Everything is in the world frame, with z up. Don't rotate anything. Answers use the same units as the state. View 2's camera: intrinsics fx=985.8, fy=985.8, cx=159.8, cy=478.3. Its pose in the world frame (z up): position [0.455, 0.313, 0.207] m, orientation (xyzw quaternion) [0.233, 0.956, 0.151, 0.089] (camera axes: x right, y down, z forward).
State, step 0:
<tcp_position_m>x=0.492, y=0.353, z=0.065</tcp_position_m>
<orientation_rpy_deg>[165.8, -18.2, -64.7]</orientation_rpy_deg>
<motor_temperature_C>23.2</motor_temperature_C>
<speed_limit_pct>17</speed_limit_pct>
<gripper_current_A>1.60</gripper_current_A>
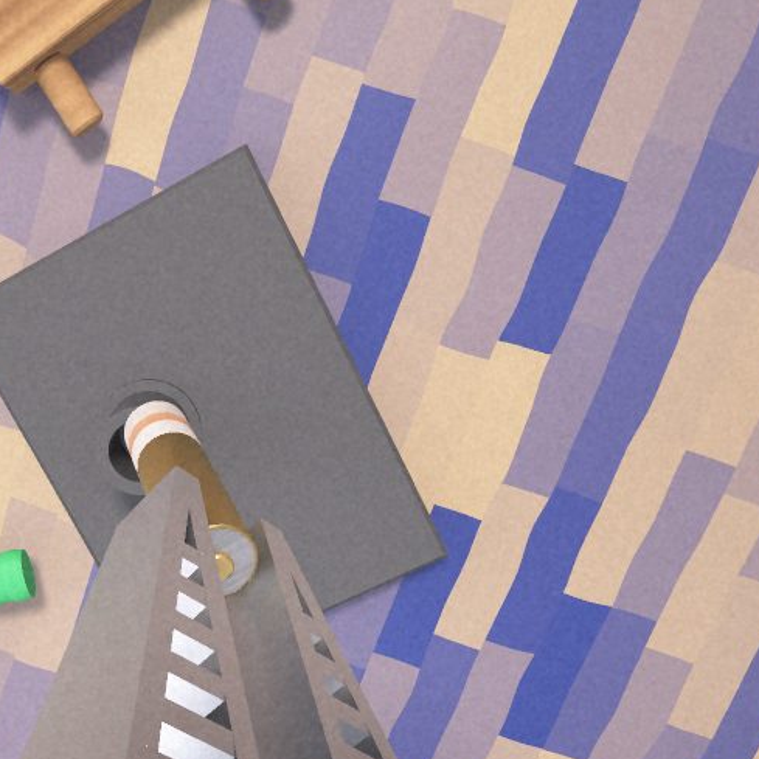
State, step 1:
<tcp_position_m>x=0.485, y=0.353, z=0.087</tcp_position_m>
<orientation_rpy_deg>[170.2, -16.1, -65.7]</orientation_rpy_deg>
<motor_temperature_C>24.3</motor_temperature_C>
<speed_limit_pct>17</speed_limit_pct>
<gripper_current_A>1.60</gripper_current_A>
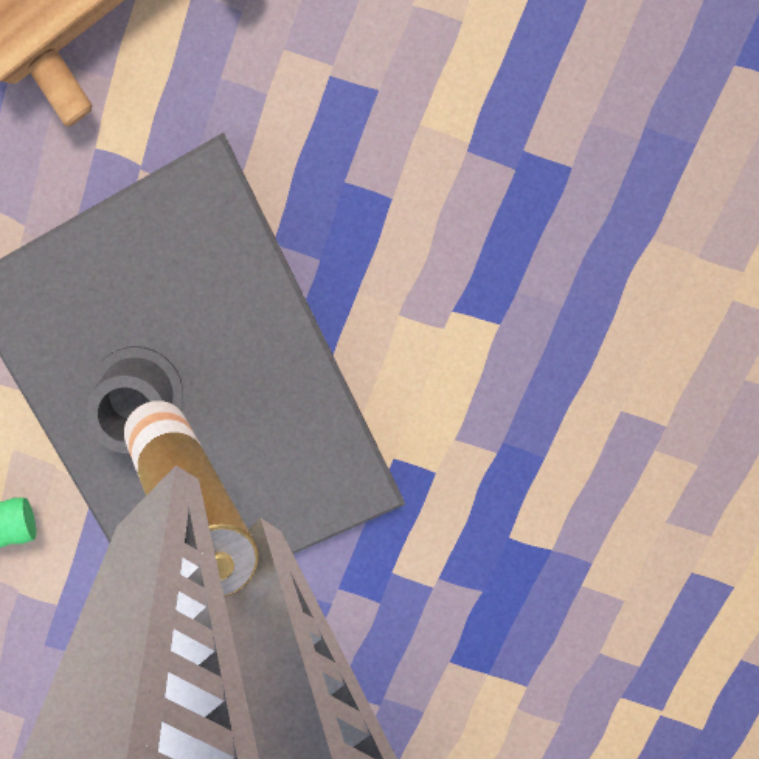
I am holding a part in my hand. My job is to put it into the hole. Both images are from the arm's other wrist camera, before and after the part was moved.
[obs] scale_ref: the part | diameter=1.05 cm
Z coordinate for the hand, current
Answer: 0.087
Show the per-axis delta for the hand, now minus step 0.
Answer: x=-0.007, y=0.000, z=0.022
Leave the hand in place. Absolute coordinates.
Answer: x=0.485, y=0.353, z=0.087
